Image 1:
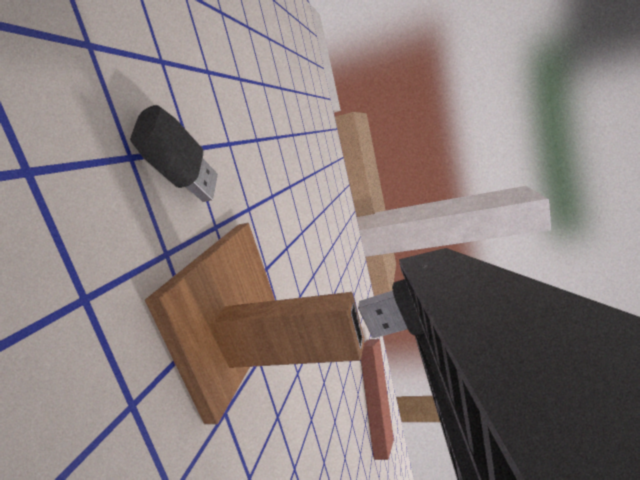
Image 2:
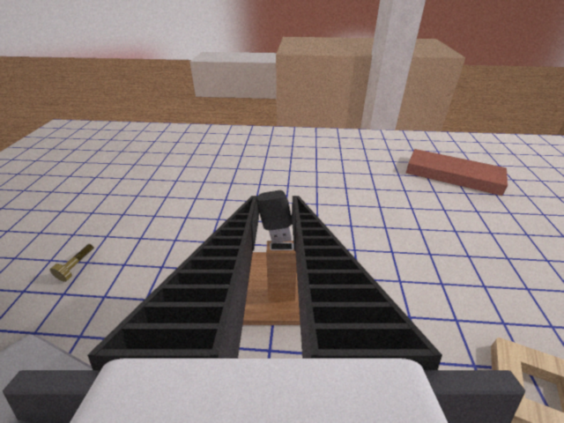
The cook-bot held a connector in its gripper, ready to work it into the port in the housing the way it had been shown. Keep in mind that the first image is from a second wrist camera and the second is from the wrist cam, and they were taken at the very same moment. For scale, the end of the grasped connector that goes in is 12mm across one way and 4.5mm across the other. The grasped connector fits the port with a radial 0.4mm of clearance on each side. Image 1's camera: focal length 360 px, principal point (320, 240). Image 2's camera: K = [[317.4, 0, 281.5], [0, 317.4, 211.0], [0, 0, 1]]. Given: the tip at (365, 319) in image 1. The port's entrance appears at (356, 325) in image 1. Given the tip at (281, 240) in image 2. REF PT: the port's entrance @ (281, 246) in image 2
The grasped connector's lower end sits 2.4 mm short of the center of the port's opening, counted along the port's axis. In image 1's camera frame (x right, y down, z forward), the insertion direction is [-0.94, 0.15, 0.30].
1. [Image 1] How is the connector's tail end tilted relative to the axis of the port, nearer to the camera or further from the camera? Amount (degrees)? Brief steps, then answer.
If it were straight, the connector would be seen about 78° from end-on
It's seen about 75° from end-on
Its tail end leans 78 - 75 = 3° nearer to the camera, so its tip points further from the camera
So: nearer, 3 degrees
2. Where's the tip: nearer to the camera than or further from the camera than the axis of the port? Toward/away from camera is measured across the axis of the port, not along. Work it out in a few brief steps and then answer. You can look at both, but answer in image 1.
Image 1: tip at (365, 319), port at (356, 325)
Image 2: tip at (281, 240), port at (281, 246)
Let g be the gap along the axis, d the offset away from image 1's camera, and s the offset downward in image 1
s ≈ -1.5 mm
In image 1 it looks 2.9 mm out along the axis: 0.97 g + 0.23 d = 2.9
In image 2 it looks 0.1 mm across the axis (right is positive): 0.56 d + 0.83 s = 0.1
Solving: g = 2.4 mm, d = 2.4 mm
So: further
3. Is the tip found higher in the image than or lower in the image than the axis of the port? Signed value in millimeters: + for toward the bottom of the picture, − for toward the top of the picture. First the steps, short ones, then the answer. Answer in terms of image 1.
Tip at (365, 319), port at (356, 325)
Gap along the axis ≈ 2.4 mm
Pushed straight in, it lands at (358, 320)
Its miss has a component of 4.9 px toward the top of the picture
Scale that way ≈ 3.27 px/mm
Offset = 4.9 / 3.27 = 1.5 mm
So: -1.5
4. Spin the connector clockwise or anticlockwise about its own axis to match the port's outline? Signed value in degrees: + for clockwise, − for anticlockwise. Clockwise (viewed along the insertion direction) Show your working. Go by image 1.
Across its tip, its midline runs from (358, 304) to (372, 334)
Matched to the port, that would run from (358, 304) to (372, 334)
So it's rolled about 0°
So: 0
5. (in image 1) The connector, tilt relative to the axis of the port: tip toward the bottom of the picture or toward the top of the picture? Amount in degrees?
down, 11 degrees
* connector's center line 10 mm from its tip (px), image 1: (395, 311)
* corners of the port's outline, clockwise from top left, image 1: (353, 303), (362, 337), (360, 347), (351, 312)
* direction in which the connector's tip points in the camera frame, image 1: [-0.89, 0.34, 0.31]
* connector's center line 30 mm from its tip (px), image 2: (271, 199)
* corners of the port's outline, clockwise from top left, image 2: (271, 243), (292, 243), (292, 249), (270, 249)
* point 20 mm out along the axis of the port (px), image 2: (281, 220)
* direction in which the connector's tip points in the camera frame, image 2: [0.19, 0.80, 0.57]
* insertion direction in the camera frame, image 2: [0.00, 0.78, 0.62]
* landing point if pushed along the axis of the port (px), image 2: (281, 242)
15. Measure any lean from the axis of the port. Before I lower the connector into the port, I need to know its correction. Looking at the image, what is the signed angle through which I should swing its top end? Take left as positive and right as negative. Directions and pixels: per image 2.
-11°
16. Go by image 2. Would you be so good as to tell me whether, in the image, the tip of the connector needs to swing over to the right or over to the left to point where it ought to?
It needs to swing 11° over to the left.
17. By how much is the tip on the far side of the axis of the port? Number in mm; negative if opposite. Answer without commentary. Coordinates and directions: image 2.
2.9
